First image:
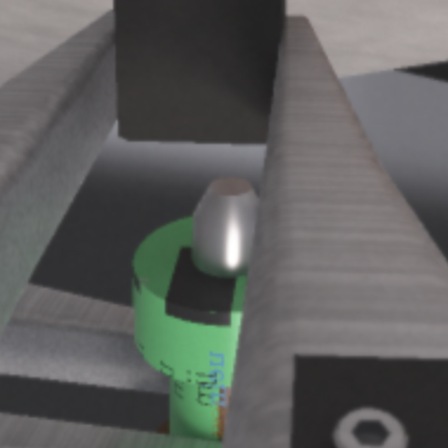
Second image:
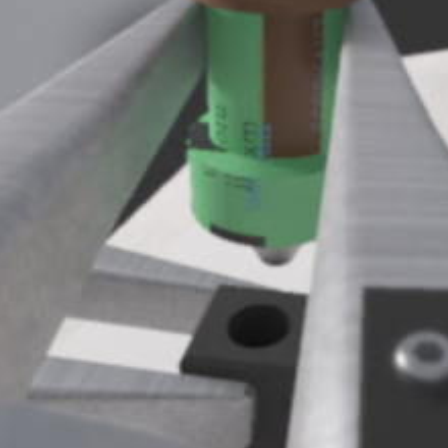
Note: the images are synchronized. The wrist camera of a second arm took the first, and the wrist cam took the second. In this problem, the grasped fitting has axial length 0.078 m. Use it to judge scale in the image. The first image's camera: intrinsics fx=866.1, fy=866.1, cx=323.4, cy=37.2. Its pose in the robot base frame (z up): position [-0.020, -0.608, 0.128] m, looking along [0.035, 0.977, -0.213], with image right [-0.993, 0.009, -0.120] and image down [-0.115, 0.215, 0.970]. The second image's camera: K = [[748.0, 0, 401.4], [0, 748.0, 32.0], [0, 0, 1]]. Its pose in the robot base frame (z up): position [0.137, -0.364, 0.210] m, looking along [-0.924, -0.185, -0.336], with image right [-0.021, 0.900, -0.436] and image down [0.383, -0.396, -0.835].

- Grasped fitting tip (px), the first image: (230, 186)
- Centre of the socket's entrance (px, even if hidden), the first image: (203, 114)
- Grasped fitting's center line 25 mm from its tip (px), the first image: (227, 300)
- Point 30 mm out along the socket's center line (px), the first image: (204, 259)
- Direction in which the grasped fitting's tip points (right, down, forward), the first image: [0.05, -0.96, -0.29]
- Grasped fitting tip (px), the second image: (277, 255)
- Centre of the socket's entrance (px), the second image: (259, 325)
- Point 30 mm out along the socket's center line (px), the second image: (258, 211)
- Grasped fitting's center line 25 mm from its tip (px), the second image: (277, 158)
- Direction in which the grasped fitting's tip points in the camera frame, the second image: [-0.06, 0.94, 0.34]
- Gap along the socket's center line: 15.7 mm
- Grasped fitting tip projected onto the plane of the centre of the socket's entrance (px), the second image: (277, 312)
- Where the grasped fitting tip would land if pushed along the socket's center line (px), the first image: (231, 109)
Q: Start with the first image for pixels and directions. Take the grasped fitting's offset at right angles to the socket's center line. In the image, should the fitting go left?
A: Yes
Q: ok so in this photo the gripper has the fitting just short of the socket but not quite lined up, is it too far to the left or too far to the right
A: too far to the right
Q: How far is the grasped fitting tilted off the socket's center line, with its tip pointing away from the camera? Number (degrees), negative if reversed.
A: -0.1
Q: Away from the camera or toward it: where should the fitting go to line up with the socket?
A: Toward it
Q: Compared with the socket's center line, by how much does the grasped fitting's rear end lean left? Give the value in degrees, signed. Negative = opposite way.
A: 0.9
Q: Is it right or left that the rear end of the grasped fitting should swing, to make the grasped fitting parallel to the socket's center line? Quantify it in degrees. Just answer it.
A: 0.9° right
